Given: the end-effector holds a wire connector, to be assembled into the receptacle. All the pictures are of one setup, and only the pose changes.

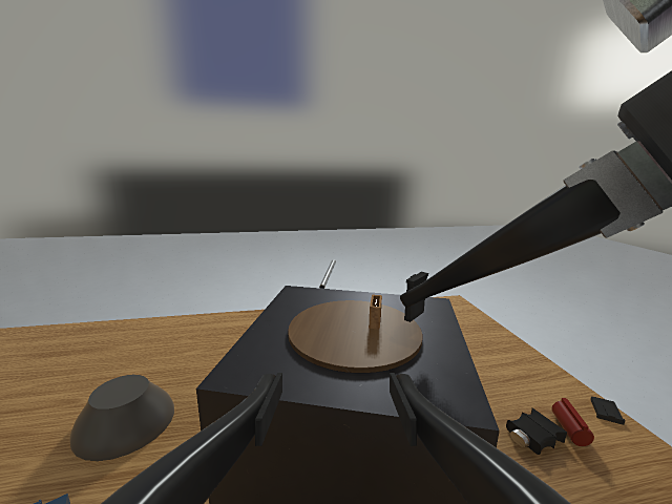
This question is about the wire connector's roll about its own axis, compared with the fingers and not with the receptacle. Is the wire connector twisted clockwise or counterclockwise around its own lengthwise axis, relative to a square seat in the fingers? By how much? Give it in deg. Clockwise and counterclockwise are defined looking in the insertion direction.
counterclockwise, 2°
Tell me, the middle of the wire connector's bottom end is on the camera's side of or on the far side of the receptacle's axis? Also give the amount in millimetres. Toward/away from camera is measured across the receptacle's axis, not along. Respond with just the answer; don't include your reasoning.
camera's side, 19.3 mm
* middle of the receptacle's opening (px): [376, 300]
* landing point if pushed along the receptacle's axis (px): [414, 316]
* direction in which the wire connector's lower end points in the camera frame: [-0.02, 0.96, 0.27]

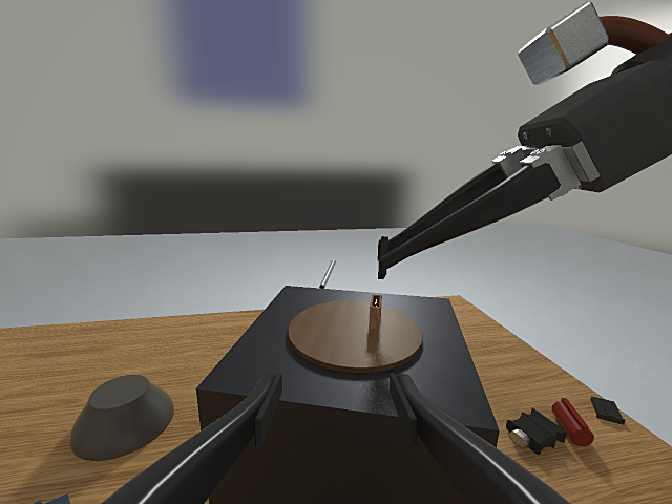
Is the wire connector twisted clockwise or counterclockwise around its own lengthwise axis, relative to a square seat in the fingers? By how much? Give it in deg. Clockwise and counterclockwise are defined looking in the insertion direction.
counterclockwise, 6°
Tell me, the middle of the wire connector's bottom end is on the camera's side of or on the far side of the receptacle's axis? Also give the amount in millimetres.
far side, 9.1 mm
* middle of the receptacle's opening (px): [376, 300]
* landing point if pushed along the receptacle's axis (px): [381, 296]
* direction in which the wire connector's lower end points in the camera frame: [-0.08, 0.96, -0.28]

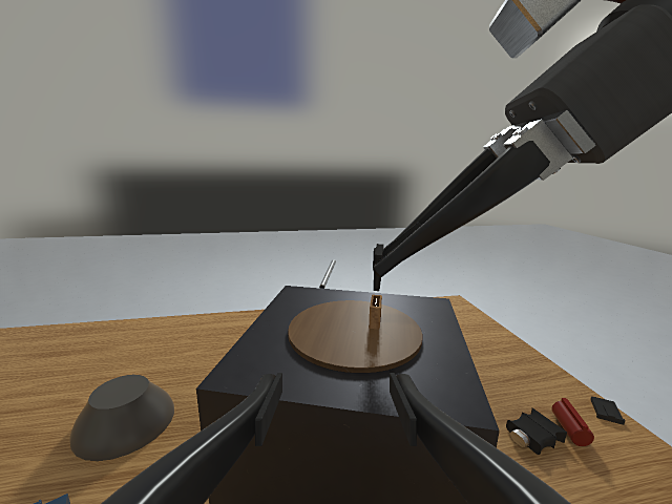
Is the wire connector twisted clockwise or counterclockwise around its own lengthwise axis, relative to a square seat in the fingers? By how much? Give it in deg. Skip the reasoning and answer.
0°
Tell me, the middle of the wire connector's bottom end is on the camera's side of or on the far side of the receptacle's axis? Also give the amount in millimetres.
far side, 3.5 mm
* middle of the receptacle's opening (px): [376, 300]
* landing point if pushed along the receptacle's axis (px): [376, 298]
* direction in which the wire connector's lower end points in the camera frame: [0.00, 0.92, 0.38]

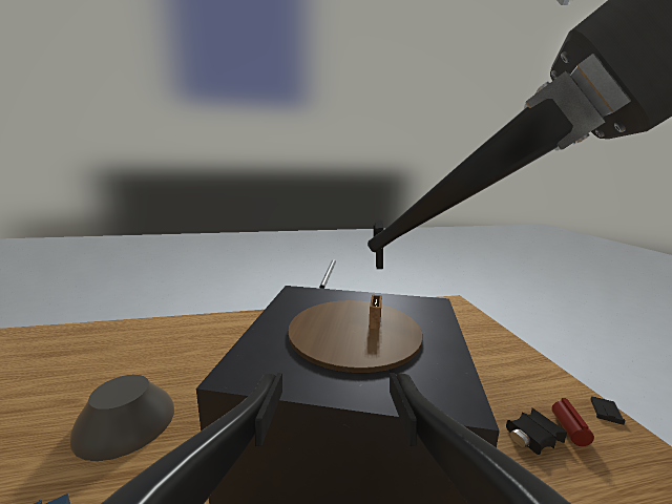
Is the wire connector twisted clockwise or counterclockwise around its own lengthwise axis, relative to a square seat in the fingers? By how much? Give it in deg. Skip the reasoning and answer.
counterclockwise, 20°
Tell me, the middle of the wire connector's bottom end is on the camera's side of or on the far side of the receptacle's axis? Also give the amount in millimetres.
camera's side, 8.8 mm
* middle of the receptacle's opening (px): [376, 300]
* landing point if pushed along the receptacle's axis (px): [377, 306]
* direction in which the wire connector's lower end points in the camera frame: [0.05, 0.94, 0.33]

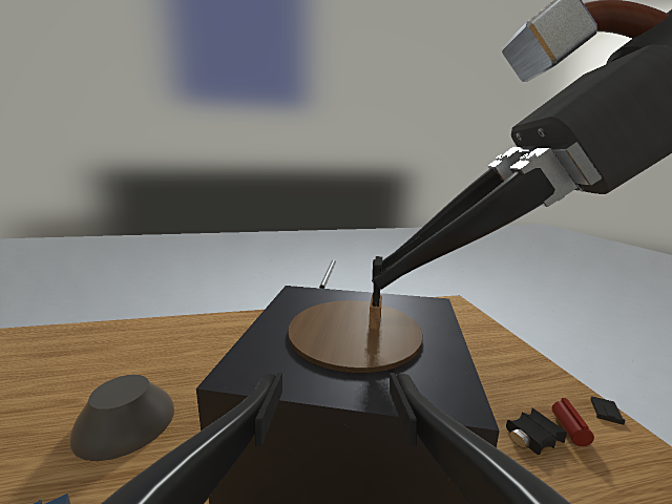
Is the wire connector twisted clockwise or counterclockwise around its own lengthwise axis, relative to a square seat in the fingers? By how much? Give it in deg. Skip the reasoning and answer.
0°
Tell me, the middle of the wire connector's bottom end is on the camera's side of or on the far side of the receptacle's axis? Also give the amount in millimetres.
0.0 mm
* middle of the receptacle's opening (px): [376, 300]
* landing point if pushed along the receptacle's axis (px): [376, 300]
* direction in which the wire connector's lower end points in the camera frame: [-0.02, 0.96, 0.28]
